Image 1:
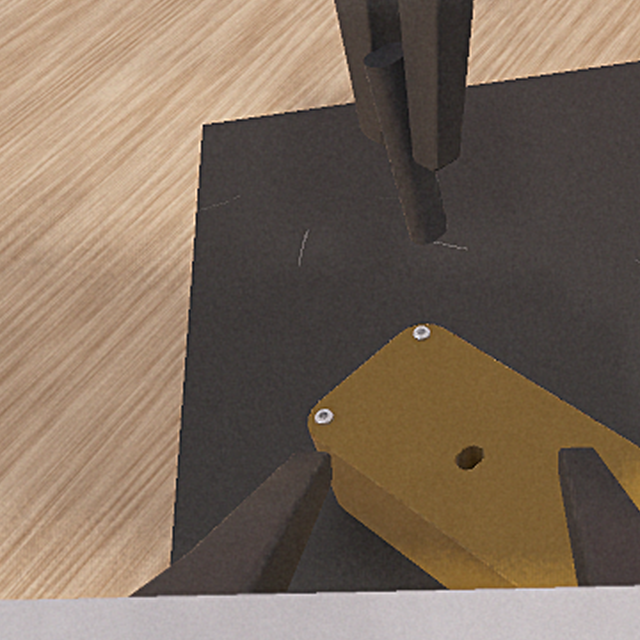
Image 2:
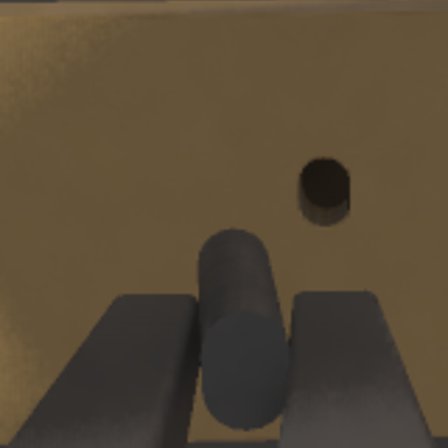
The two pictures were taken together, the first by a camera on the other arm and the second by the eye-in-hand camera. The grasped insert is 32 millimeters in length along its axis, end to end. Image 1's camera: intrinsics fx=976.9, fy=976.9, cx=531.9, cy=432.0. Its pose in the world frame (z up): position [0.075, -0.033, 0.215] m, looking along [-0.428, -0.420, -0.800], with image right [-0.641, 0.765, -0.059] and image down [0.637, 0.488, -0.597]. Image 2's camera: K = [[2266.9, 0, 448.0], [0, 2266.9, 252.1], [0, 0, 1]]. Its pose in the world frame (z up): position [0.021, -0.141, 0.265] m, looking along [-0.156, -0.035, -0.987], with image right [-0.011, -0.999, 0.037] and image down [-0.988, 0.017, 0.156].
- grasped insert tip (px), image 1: (429, 231)
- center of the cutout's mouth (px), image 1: (469, 457)
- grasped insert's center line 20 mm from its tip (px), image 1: (403, 127)
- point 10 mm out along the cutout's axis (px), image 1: (465, 431)
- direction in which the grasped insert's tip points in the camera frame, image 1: [0.11, 0.64, 0.76]
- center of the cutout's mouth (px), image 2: (324, 192)
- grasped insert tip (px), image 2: (234, 277)
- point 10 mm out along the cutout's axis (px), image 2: (322, 205)
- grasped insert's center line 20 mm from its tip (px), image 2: (240, 331)
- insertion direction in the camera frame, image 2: [-0.04, -0.16, 0.99]
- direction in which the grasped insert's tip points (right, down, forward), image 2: [-0.11, -0.16, 0.98]
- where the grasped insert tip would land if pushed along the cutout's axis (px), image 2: (274, 158)
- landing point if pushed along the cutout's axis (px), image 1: (475, 478)
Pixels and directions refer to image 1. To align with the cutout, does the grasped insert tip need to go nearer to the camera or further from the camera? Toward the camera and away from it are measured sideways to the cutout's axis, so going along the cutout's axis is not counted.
further
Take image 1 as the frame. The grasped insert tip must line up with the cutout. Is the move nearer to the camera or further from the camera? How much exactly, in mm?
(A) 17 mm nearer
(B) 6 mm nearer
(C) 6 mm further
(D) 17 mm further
C
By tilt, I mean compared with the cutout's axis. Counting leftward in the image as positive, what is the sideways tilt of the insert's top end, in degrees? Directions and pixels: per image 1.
3°
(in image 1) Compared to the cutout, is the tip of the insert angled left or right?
Right.
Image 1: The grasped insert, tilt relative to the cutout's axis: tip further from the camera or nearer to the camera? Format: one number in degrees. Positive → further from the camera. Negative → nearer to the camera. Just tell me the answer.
-4
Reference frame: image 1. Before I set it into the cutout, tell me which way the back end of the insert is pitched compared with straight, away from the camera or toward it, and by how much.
Away from the camera by 4°
